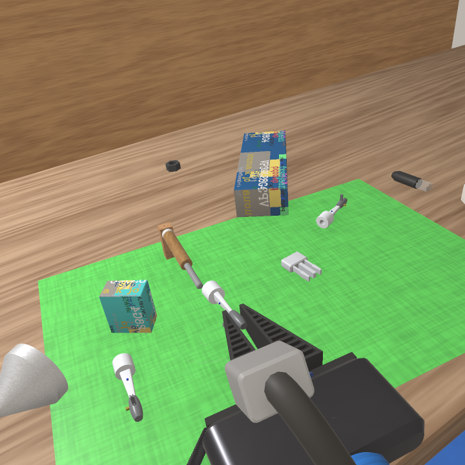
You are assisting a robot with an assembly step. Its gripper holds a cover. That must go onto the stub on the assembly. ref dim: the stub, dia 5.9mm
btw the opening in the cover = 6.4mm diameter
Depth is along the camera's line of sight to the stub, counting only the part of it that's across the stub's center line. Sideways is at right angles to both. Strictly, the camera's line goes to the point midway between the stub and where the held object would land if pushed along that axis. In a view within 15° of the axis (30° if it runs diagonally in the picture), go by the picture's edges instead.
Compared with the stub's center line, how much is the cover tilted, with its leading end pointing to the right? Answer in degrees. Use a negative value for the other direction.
-6
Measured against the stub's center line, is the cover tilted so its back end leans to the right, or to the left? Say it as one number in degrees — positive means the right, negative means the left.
6
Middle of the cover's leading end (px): [209, 288]
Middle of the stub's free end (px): [200, 286]
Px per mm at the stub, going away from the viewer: 0.9
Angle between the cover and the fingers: 6 deg
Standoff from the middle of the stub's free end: 5.3 mm
